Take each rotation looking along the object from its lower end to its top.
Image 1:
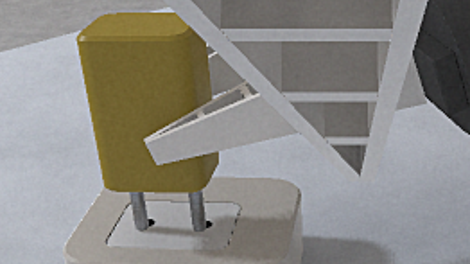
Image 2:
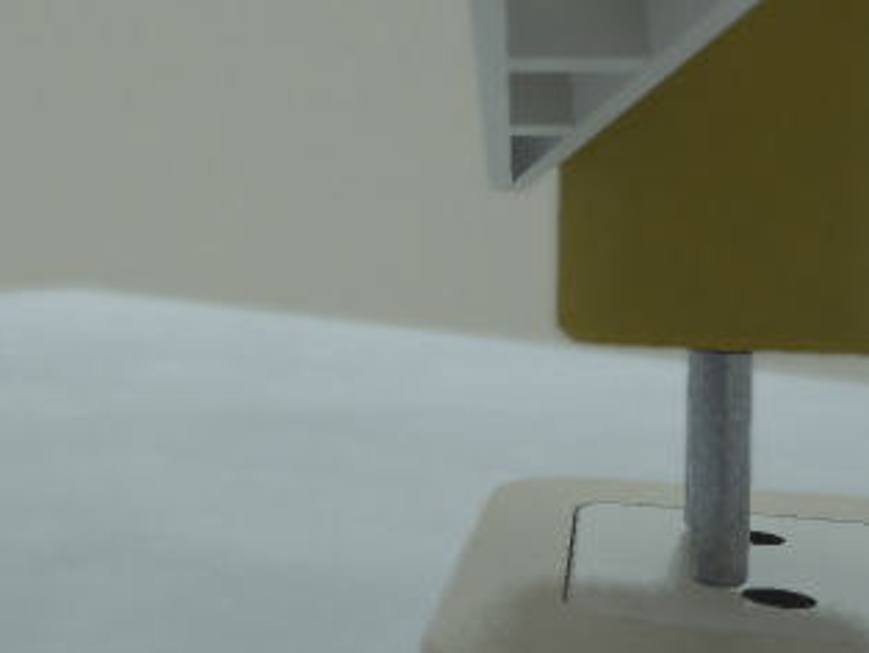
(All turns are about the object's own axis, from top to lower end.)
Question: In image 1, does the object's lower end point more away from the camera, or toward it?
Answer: Away
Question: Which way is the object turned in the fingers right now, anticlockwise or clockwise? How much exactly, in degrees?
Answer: 23.0 degrees anticlockwise
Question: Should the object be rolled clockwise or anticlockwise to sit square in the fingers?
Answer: Clockwise
